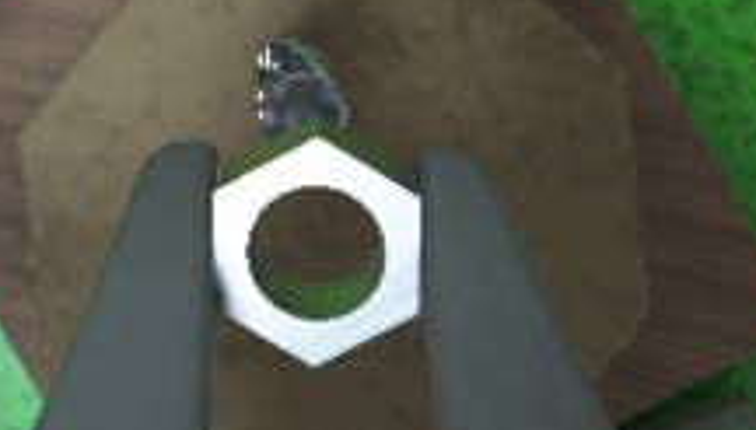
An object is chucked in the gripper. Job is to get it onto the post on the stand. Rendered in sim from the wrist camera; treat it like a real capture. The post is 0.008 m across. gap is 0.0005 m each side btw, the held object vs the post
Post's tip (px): (304, 115)
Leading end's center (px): (316, 220)
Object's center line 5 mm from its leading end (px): (316, 244)
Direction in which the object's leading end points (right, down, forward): [0.08, -0.10, 0.99]
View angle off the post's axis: 10°

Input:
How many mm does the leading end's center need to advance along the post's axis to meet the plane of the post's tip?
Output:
Can't tell exactly from nearly end-on: roughly 24 to 38 mm. A look from the side would settle it.
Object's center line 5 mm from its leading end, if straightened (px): (321, 239)
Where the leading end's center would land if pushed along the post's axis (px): (295, 131)

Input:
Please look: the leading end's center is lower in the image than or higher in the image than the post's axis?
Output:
Lower

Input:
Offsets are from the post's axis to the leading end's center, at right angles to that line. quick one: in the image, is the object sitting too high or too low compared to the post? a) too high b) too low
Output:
b

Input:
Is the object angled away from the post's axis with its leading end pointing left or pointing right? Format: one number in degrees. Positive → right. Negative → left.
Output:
4
